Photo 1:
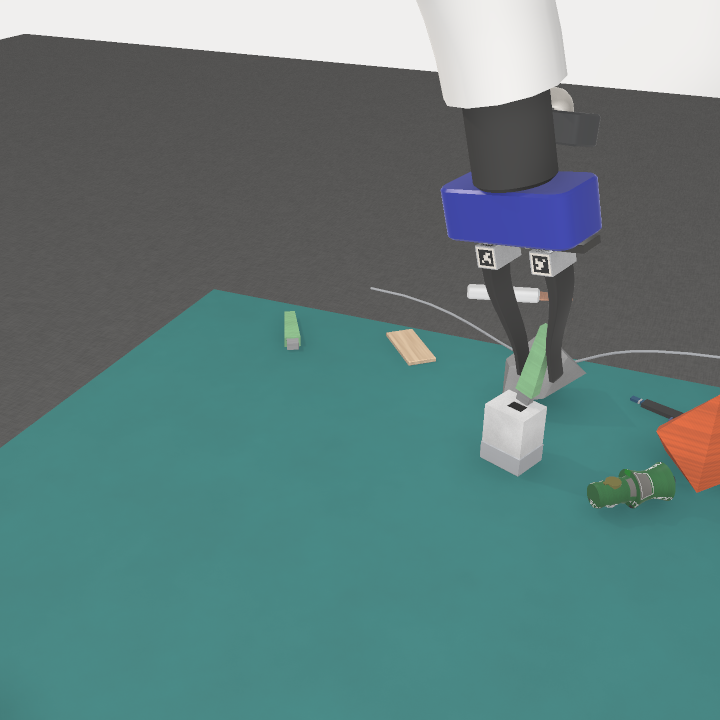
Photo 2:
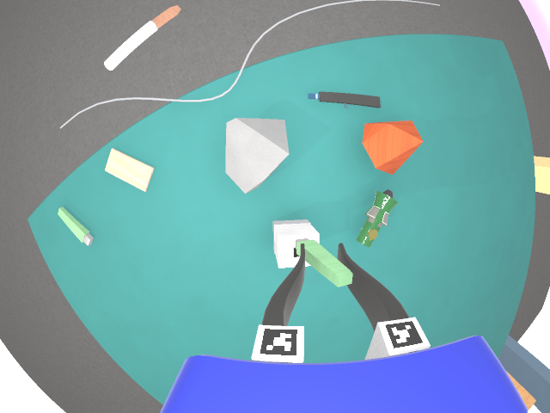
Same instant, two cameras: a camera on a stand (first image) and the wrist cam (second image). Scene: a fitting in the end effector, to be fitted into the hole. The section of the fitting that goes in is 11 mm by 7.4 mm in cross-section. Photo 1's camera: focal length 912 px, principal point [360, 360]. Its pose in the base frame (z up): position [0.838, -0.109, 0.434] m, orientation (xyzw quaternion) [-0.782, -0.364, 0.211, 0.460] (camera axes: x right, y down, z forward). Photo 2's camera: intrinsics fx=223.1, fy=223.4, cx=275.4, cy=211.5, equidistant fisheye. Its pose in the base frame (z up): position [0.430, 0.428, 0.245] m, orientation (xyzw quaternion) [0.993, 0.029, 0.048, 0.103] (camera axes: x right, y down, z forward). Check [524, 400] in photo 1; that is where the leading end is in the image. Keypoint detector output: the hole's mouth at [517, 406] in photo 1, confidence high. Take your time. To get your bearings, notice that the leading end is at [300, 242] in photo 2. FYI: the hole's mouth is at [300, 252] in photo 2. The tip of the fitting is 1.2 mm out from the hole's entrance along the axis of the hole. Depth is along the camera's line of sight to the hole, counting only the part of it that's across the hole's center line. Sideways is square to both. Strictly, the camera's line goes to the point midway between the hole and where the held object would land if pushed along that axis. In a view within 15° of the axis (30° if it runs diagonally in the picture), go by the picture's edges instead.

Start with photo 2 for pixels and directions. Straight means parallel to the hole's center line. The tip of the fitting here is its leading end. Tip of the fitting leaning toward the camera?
Yes
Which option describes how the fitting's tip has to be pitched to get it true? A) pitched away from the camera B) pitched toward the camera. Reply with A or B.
A
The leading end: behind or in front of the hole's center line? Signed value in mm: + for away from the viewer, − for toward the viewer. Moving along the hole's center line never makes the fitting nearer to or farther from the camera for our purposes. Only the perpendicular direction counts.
-8.1
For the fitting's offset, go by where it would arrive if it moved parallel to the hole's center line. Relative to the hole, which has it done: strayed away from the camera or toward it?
toward
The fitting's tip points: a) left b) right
a
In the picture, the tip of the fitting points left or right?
left
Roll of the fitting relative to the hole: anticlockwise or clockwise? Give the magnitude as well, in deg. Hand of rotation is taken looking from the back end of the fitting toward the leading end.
Clockwise, 0.4 degrees
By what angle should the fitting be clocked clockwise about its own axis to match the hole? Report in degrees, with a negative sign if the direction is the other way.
-0.4
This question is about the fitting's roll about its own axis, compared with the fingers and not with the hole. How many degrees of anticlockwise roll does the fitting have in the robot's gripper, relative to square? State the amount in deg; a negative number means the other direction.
-1.2
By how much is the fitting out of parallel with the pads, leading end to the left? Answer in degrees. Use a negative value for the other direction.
22.6
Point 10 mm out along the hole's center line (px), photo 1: [518, 395]
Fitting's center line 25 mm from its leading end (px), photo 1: [532, 375]
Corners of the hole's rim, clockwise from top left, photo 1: [507, 405], [514, 401], [527, 407], [520, 411]
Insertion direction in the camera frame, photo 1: [0.00, 0.87, 0.49]
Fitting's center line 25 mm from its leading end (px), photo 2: [313, 253]
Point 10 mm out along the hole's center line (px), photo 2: [303, 256]
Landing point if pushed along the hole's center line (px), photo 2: [300, 242]
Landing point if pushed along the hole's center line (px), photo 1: [524, 402]
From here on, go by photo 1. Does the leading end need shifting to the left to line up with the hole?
Yes
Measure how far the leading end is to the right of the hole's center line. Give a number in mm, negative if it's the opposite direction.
4.6
